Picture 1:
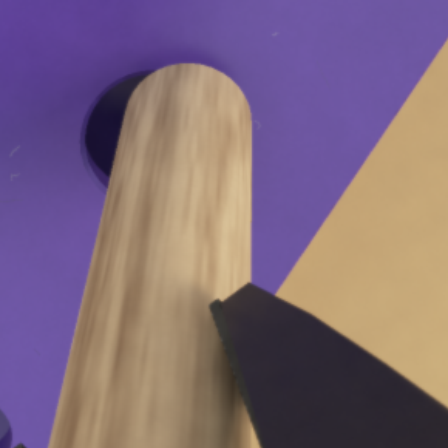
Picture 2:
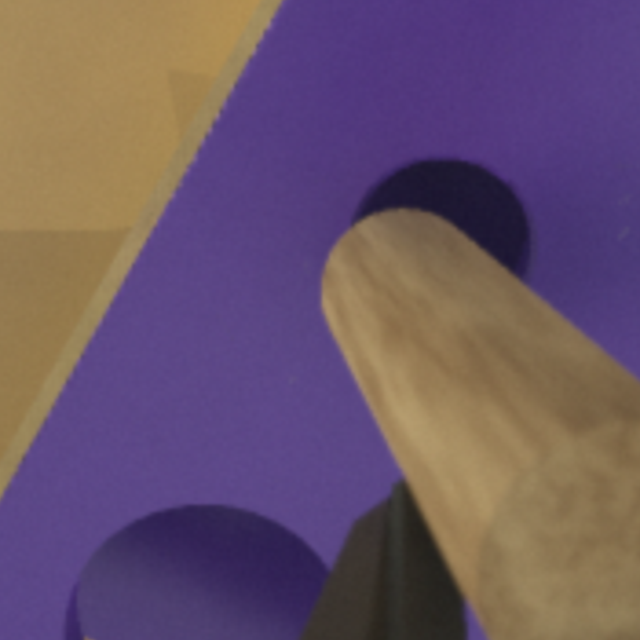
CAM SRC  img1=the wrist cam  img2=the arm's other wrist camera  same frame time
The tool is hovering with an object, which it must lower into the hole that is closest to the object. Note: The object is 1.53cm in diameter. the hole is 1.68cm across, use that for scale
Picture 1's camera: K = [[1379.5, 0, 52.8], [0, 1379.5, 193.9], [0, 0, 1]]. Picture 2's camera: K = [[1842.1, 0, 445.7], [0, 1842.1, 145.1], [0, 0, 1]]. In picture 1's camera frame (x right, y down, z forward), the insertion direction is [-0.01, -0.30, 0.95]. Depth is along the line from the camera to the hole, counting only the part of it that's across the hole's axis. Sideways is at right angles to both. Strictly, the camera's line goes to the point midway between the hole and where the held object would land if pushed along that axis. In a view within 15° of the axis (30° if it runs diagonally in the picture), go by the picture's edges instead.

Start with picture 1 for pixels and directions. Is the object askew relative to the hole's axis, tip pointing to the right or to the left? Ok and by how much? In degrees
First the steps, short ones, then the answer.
Tip at (187, 123)
50 mm back along its center line: (163, 331)
If it were straight, that would be at (250, 267)
The difference has a component of 103.6 px to the left
At about 11.48 px/mm, that's 103.6 / 11.48 = 9.0 mm
Its rear end leans asin(9.0 / 50) = 10° that way, so its tip points to the right
Answer: Right, 10°

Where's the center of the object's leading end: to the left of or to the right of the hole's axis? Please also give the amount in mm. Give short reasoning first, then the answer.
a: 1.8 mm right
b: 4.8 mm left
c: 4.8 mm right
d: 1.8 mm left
Tip at (187, 123), hole at (152, 141)
Gap along the axis ≈ 3.7 mm
Pushed straight in, it lands at (184, 115)
Its miss has a component of 38.9 px to the right
Scale that way ≈ 8.11 px/mm
Offset = 38.9 / 8.11 = 4.8 mm
Answer: c

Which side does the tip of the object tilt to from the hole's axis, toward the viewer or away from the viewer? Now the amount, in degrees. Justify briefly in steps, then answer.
Tip at (187, 123)
50 mm back along its center line: (163, 331)
If it were straight, that would be at (250, 267)
The difference has a component of 34.7 px away from the viewer
At about 10.61 px/mm, that's 34.7 / 10.61 = 3.3 mm
Its rear end leans asin(3.3 / 50) = 4° that way, so its tip points toward the viewer
Answer: Toward, 4°

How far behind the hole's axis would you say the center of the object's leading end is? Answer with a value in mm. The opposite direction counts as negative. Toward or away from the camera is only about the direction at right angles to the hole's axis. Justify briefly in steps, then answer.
Picture 1: tip at (187, 123), hole at (152, 141)
Picture 2: tip at (402, 290), hole at (443, 245)
Let g be the gap along the axis, d the offset away from picture 1's camera, and s the offset to the right in picture 1
s ≈ 4.8 mm
In picture 1 it looks -0.8 mm out along the axis: 0.28 g + 0.96 d - 0.05 s = -0.8
In picture 2 it looks 4.0 mm out along the axis: 0.27 g - 0.91 d + 0.31 s = 4.0
Solving: g = 3.7 mm, d = -1.7 mm
Answer: -1.7
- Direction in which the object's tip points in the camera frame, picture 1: [0.13, -0.41, 0.90]
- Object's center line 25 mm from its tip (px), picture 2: (444, 342)
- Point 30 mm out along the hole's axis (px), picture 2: (447, 348)
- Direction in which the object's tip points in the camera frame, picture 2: [-0.16, -0.09, 0.98]
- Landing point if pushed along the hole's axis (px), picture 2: (402, 278)

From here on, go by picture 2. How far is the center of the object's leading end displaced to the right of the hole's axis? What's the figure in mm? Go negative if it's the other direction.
-3.9
